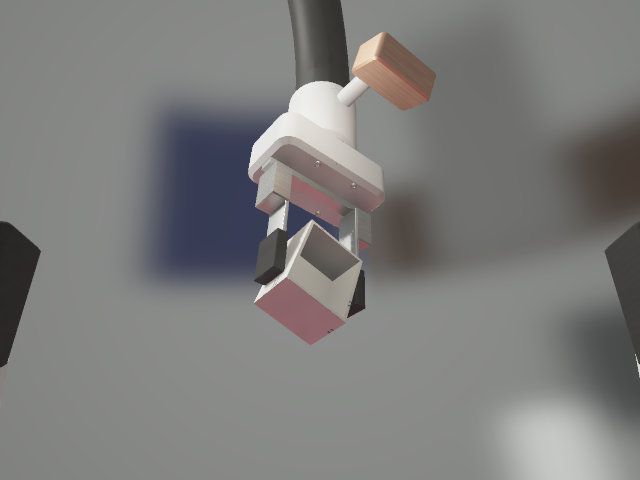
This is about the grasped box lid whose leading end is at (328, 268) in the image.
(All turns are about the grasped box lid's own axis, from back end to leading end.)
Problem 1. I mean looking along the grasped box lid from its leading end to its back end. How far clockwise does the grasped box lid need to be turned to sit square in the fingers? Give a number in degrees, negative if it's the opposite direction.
-18
